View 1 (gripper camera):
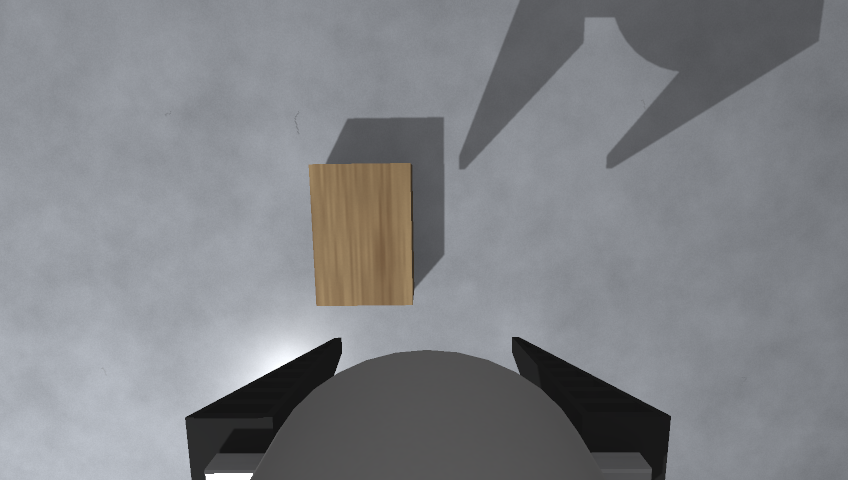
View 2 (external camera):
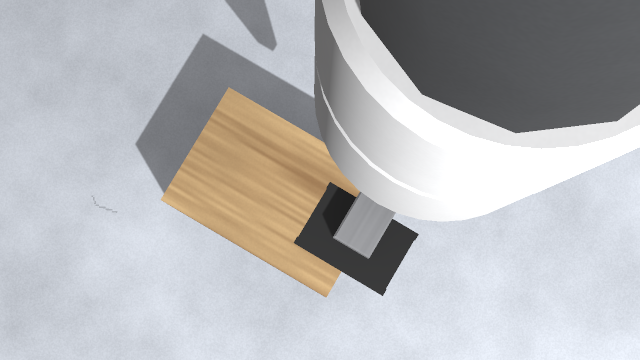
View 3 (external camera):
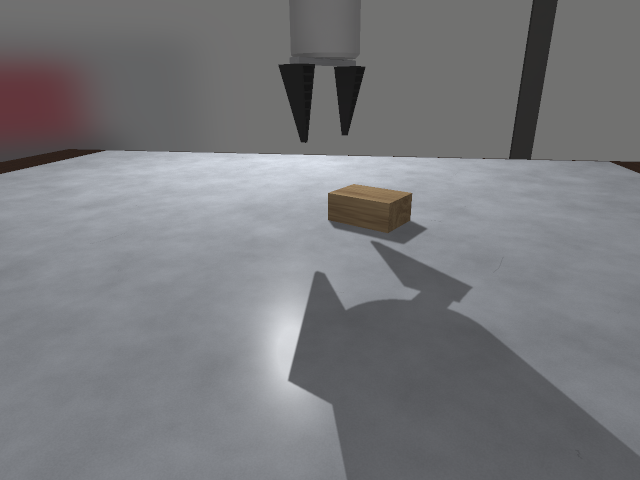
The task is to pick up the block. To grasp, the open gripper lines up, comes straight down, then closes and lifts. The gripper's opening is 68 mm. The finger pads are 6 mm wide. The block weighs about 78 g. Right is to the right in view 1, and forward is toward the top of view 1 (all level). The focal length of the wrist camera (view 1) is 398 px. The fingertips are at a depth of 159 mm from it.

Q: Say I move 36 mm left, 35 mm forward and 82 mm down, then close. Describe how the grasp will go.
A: It's held firmly, and lifts cleanly.

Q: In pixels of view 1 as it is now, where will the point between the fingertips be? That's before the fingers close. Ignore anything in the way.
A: (366, 232)

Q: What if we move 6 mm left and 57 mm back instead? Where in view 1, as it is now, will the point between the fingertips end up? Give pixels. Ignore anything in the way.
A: (413, 472)

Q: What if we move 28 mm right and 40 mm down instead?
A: (482, 312)

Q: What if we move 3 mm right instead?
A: (435, 344)

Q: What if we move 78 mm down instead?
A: (426, 291)
